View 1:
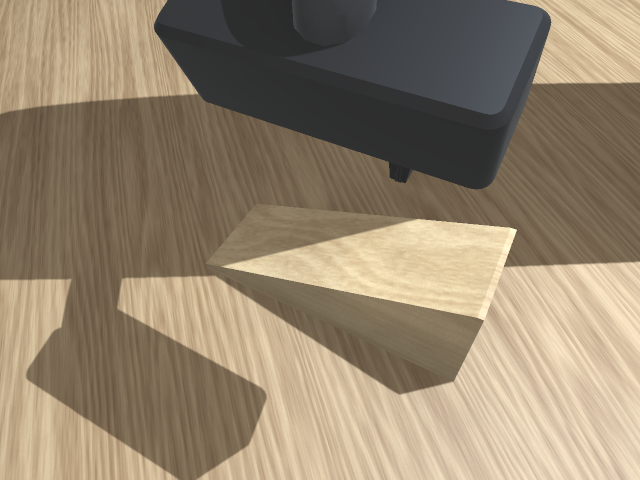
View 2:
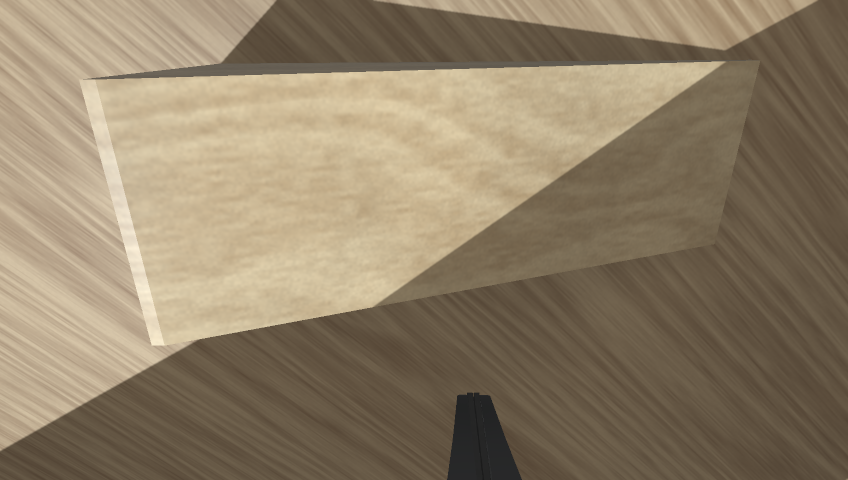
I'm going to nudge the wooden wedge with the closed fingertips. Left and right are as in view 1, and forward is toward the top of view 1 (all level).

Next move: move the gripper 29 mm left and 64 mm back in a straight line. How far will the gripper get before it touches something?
About 36 mm
